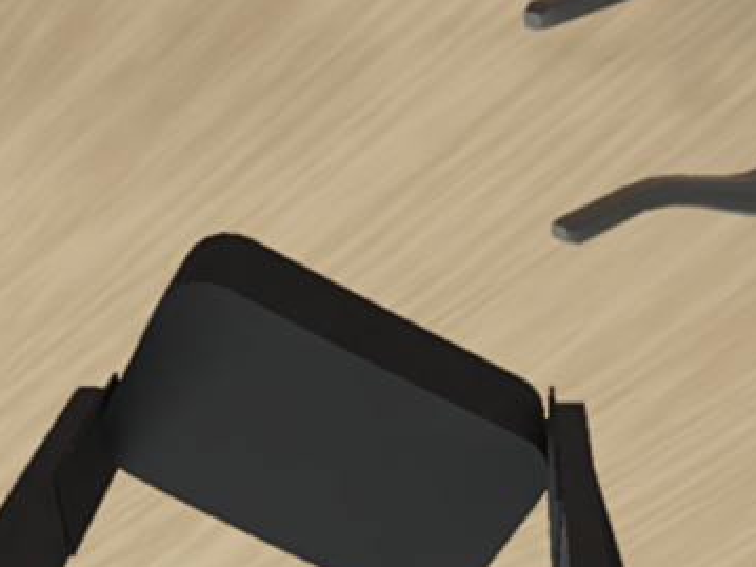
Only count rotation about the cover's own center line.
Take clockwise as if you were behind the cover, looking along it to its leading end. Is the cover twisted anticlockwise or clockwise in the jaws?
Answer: Clockwise
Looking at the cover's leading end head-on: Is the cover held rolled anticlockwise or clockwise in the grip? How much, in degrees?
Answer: 29° anticlockwise
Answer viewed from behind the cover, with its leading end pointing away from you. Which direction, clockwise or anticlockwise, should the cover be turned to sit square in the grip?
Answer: Anticlockwise
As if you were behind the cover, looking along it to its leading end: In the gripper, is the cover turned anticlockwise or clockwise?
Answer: Clockwise
